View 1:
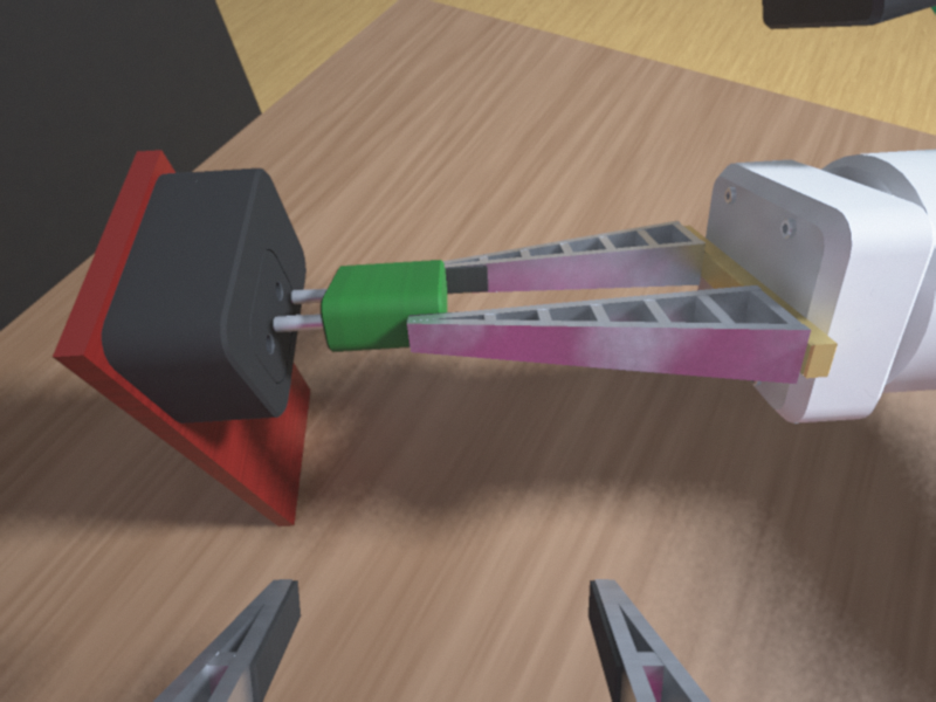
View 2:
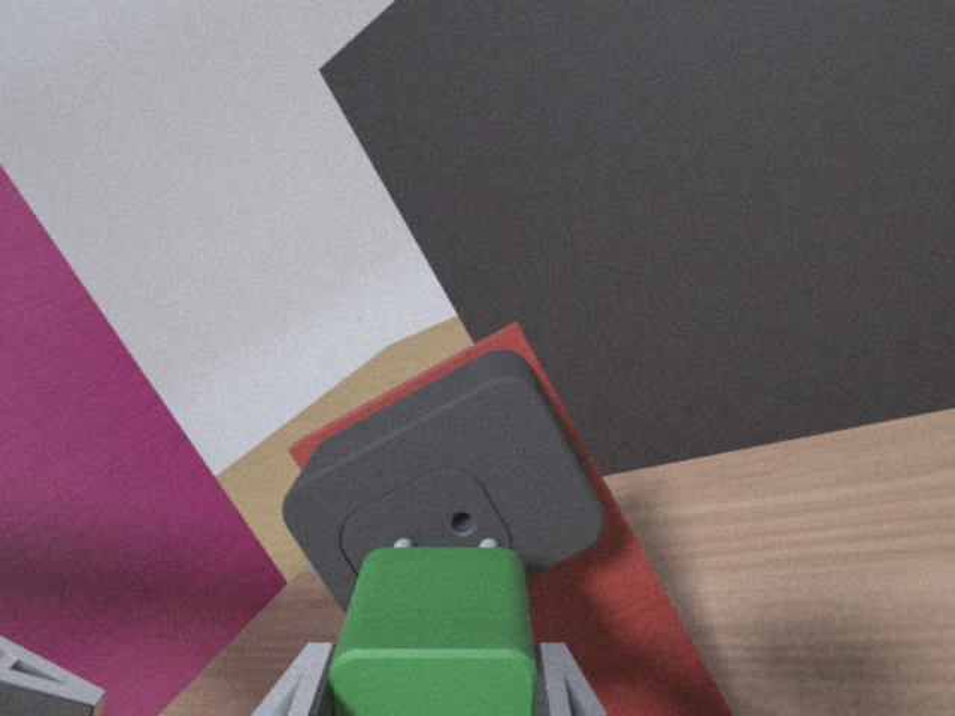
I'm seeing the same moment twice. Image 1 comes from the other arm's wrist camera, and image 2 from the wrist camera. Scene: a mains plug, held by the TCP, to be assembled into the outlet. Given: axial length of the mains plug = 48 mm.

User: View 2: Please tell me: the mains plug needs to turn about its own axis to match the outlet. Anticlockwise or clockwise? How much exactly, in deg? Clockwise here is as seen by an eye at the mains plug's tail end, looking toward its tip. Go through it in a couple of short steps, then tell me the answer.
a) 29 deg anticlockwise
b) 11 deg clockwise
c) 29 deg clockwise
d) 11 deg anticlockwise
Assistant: Across its tip, its midline runs from (395, 546) to (498, 546)
Matched to the outlet, that would run from (402, 569) to (492, 523)
So it's rolled about 29° clockwise
Answer: a
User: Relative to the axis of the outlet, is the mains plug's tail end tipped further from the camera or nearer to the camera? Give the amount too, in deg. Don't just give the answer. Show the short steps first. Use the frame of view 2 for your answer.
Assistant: Tip at (446, 546)
30 mm back along its center line: (439, 628)
If it were straight, that would be at (439, 628)
The difference has a component of 0.0 px nearer to the camera
At about 4.87 px/mm, that's 0.0 / 4.87 = 0.0 mm
Its tail end leans asin(0.0 / 30) = 0° that way
Answer: 0 deg
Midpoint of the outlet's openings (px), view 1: (274, 316)
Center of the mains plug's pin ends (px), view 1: (284, 310)
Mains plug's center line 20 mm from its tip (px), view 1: (350, 306)
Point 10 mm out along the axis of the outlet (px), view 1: (309, 314)
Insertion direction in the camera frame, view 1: [-1.00, 0.06, 0.00]
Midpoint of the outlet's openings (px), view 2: (425, 542)
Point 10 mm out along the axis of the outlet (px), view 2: (422, 565)
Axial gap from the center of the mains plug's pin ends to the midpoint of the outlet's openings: 1.3 mm
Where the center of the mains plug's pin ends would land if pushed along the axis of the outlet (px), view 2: (447, 543)
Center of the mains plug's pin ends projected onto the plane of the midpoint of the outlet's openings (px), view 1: (279, 310)
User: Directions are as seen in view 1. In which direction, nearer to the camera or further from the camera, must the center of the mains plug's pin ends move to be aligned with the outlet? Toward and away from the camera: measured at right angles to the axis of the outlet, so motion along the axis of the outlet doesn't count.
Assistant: Nearer
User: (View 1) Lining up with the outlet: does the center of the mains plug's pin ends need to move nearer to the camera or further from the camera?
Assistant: Nearer
